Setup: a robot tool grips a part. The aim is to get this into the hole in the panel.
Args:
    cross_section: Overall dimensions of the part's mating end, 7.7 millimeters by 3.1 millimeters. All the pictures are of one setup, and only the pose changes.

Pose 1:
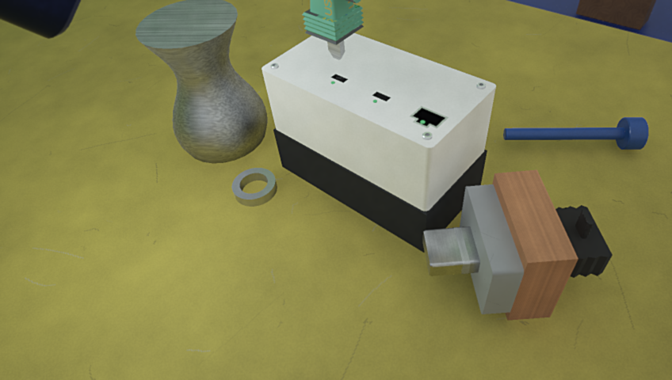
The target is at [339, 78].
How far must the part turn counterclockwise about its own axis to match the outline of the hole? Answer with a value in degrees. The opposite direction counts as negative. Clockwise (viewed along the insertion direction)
0
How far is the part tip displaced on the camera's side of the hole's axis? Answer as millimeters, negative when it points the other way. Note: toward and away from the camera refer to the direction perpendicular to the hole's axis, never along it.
0.0

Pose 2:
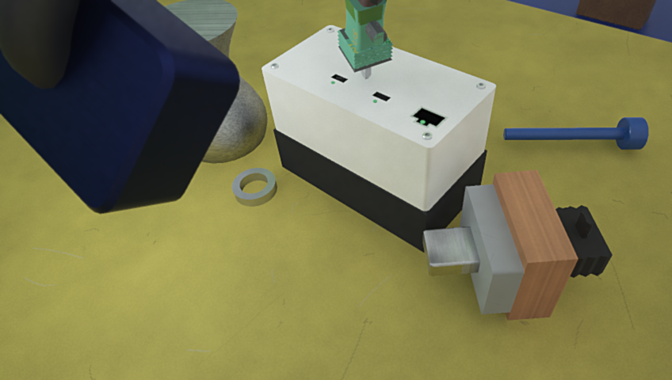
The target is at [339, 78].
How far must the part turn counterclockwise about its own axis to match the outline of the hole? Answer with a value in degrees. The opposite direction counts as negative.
27
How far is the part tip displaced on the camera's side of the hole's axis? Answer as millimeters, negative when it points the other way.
1.5

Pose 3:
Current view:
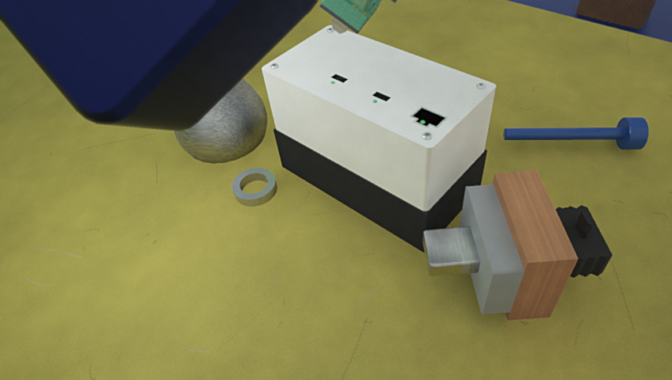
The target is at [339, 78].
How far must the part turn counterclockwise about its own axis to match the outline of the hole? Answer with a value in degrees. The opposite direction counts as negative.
-15
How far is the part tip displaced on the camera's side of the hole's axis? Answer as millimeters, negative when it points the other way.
3.1

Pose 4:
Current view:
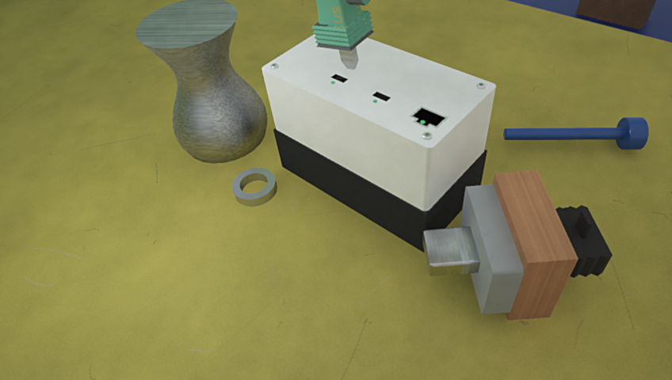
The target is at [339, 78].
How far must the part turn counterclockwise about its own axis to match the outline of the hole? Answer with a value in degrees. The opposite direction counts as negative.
-6
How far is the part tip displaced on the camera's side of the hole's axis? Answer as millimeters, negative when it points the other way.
6.3

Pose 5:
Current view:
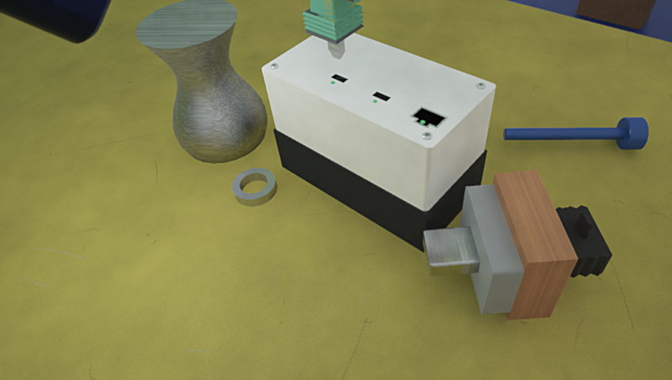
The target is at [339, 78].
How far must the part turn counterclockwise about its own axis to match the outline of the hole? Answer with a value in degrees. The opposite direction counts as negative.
0
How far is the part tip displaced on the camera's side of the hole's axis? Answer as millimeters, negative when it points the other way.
0.1

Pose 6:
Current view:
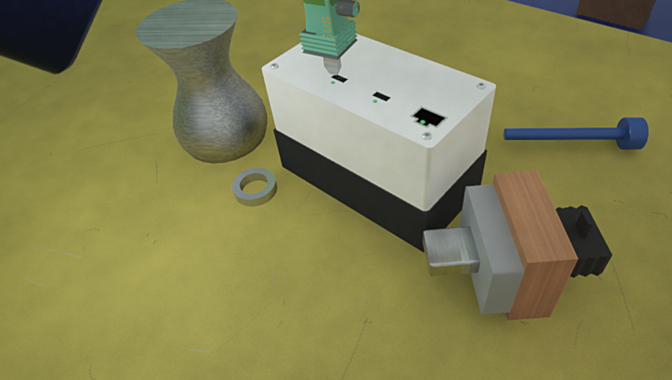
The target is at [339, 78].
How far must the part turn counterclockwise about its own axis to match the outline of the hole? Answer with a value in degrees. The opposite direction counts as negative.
-12
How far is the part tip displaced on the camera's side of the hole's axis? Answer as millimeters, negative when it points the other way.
1.3

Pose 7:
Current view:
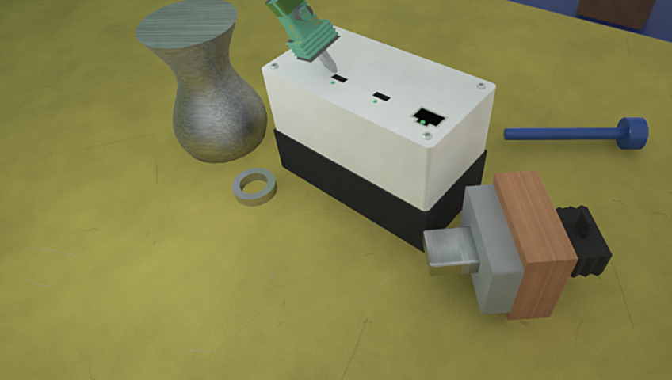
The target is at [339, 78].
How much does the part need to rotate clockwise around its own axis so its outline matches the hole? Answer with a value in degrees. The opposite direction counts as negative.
-15
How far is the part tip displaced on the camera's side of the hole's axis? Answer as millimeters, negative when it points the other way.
-4.2

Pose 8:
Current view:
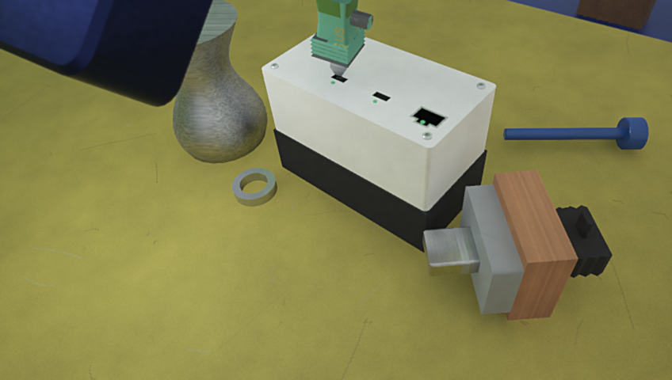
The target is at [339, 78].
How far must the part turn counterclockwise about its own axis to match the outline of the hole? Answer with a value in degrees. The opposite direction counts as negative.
-15
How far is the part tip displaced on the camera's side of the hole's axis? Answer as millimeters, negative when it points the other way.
-2.7
